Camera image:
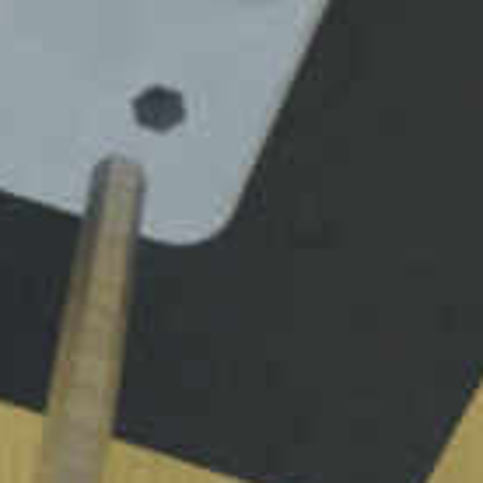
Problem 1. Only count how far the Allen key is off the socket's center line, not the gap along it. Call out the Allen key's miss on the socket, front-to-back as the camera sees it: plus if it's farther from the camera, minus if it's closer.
-1 mm
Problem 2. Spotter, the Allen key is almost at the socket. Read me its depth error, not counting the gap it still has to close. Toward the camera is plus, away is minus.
+1 mm
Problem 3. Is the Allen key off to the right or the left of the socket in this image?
The left
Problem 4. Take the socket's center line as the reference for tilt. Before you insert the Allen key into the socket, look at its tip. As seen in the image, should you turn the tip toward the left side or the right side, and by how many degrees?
The left side, 9 degrees
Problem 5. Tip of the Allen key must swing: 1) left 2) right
1
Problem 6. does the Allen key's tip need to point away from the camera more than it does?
yes
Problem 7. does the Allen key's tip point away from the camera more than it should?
no
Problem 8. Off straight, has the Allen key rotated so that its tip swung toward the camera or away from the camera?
Toward the camera
